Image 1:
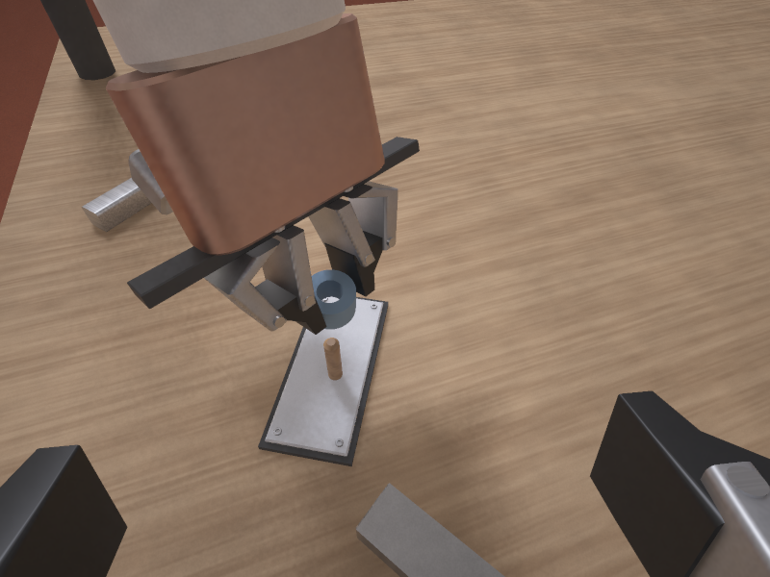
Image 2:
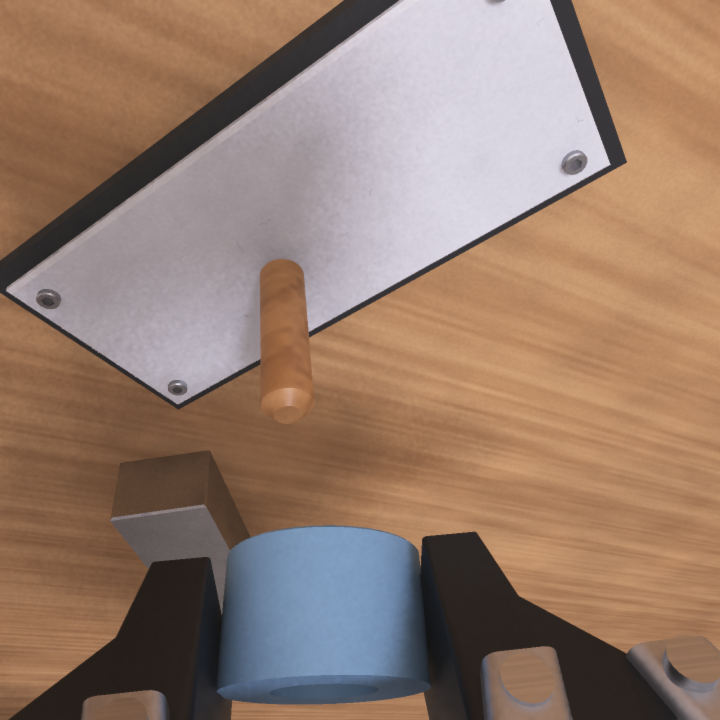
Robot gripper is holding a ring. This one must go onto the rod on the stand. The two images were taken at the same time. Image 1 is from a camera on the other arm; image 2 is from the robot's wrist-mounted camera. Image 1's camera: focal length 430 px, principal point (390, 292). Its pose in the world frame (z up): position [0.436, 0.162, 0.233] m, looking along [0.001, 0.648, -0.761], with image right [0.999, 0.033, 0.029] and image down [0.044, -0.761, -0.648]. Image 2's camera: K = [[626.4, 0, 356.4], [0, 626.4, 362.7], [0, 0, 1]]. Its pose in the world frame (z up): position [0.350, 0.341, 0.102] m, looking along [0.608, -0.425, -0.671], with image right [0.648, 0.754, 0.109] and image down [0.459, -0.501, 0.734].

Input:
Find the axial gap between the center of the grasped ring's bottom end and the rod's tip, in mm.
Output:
24.6 mm
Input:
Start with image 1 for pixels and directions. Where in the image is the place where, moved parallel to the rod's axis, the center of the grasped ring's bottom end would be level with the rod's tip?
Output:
(334, 336)
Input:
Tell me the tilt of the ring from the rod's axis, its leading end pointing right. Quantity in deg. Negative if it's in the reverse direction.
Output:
-1.3
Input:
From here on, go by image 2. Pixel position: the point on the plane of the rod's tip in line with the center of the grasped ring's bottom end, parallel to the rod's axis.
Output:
(312, 407)
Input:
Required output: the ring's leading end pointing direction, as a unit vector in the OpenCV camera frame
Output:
[-0.03, -0.82, 0.56]
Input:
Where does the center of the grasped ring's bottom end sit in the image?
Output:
(323, 557)
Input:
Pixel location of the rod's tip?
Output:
(288, 415)
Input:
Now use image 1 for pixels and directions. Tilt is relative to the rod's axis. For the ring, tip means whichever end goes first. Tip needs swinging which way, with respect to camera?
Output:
Toward the camera.
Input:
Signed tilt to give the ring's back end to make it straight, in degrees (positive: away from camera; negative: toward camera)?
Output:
+9.1°
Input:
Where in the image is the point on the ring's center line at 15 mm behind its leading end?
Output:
(329, 291)
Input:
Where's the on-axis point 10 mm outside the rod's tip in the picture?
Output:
(329, 331)
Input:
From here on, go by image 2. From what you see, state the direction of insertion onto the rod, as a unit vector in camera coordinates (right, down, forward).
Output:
[-0.11, -0.73, 0.67]
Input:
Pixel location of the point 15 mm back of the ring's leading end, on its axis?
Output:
(324, 689)
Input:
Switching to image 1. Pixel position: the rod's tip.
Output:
(331, 342)
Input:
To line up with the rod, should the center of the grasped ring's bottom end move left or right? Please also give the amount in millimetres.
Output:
Left, 2.1 mm
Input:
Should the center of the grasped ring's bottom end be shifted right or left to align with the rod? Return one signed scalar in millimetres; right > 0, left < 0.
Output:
-2.1
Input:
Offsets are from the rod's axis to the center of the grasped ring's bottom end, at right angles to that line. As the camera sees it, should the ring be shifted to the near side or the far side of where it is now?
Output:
the near side
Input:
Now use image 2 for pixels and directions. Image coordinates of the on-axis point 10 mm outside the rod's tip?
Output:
(290, 469)
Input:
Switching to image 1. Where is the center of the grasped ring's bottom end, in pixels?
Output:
(331, 307)
